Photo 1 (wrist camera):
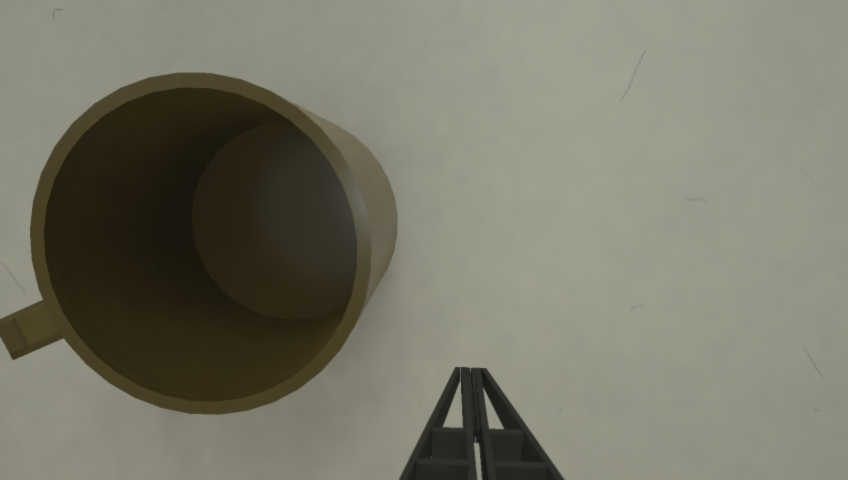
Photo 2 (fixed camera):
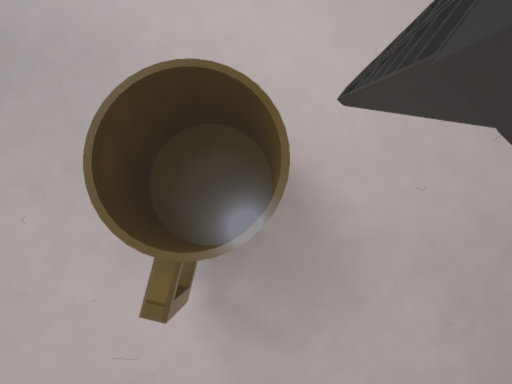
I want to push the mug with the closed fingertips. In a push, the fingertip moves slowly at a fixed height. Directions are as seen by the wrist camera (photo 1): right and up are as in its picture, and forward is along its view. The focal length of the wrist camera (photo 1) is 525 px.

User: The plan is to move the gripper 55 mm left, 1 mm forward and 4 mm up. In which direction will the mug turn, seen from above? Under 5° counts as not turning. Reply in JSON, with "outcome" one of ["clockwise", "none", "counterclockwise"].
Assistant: {"outcome": "clockwise"}
